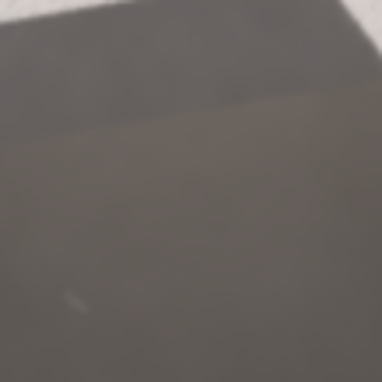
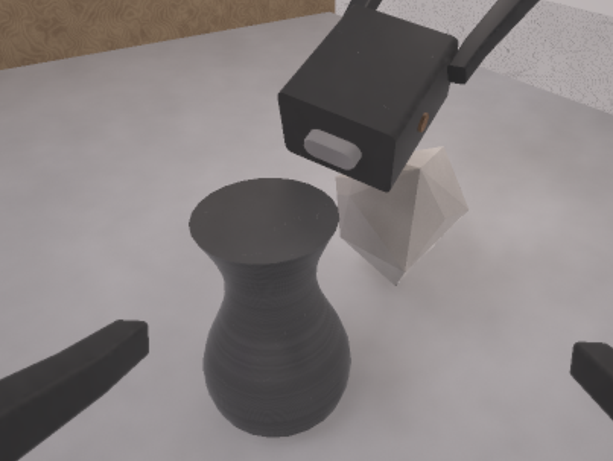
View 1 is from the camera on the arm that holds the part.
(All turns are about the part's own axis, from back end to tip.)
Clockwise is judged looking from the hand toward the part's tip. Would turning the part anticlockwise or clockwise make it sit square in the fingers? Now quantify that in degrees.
Clockwise, 13°

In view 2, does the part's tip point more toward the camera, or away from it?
Toward
